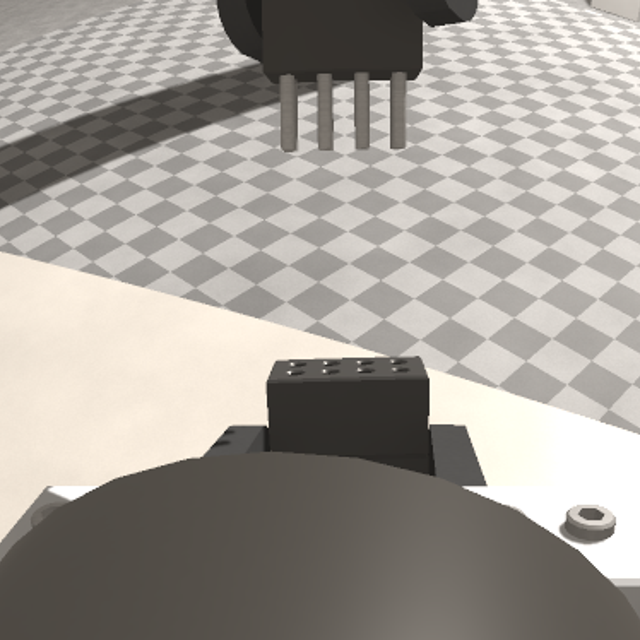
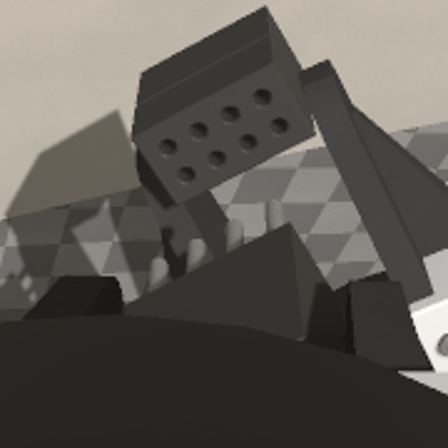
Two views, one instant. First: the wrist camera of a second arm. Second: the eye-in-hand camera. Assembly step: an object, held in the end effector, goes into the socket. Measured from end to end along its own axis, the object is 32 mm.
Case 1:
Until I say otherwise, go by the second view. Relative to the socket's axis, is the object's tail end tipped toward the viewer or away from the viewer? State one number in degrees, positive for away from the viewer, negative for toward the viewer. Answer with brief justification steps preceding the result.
Leading end at [226, 252]
10 mm back along its center line: [227, 299]
If it were straight, that would be at [227, 299]
The difference has a component of 0.0 px away from the viewer
At about 7.71 px/mm, that's 0.0 / 7.71 = 0.0 mm
Its tail end leans asin(0.0 / 10) = 0° that way
Answer: 0
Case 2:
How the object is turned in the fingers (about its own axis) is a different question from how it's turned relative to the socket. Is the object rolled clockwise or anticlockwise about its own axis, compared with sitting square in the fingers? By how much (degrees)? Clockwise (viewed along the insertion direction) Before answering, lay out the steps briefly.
Across its leading end, its midline runs from [165, 283] to [289, 220]
Square in the fingers, that would run from [154, 254] to [298, 250]
So it's rolled about 28° anticlockwise
Answer: anticlockwise, 28°
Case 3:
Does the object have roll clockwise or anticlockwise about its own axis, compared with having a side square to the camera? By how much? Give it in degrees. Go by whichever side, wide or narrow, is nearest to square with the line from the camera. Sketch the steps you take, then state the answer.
Across its leading end, its midline runs from [165, 283] to [289, 220]
Square to the camera, that would run from [154, 254] to [298, 250]
So it's rolled about 29° anticlockwise
Answer: anticlockwise, 29°
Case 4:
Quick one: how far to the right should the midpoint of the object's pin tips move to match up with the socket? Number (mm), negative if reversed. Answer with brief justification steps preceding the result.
Leading end at [226, 252], socket at [223, 137]
Gap along the axis ≈ 32.0 mm
Pushed straight in, it lands at [224, 137]
Its miss has a component of 0.8 px to the right
Scale that way ≈ 7.09 px/mm
Offset = 0.8 / 7.09 = 0.1 mm
Answer: -0.1
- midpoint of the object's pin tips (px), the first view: [344, 149]
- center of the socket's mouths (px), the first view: [347, 367]
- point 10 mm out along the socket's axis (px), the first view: [345, 300]
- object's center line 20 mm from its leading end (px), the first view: [342, 13]
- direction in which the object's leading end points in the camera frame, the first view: [0.01, 0.93, 0.37]
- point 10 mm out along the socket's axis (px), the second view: [223, 169]
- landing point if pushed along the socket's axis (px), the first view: [348, 367]
